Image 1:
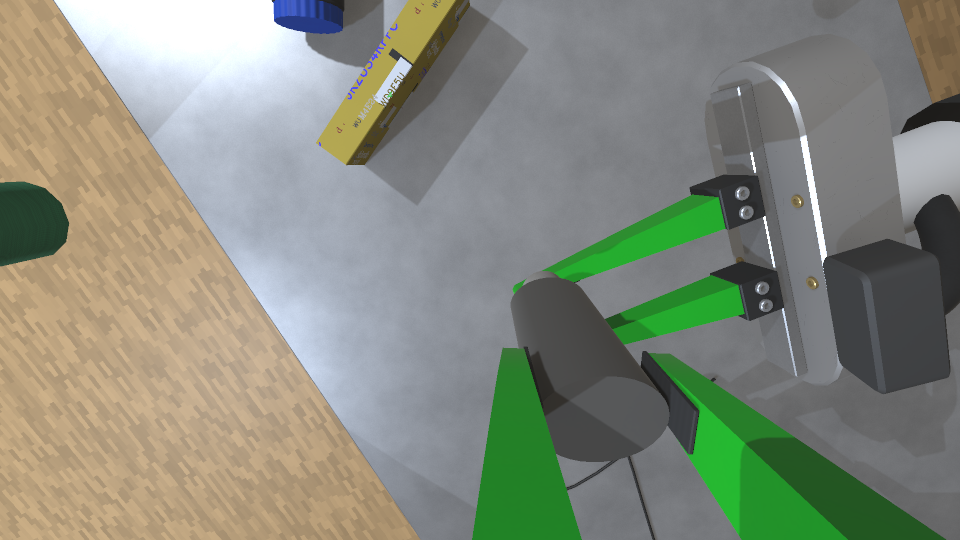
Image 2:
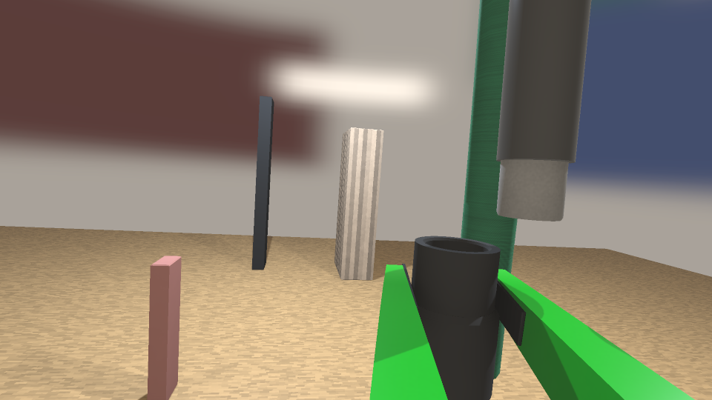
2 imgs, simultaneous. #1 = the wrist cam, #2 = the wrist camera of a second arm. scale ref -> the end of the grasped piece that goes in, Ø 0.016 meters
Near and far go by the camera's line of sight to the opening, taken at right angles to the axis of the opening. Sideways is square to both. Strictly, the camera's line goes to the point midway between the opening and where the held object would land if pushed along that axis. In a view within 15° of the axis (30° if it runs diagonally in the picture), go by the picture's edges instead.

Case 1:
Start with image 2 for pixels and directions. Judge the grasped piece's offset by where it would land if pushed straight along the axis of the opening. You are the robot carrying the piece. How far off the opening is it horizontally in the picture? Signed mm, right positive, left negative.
+17.2 mm
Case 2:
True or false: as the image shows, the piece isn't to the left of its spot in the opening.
True
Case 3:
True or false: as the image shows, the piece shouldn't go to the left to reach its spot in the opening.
False
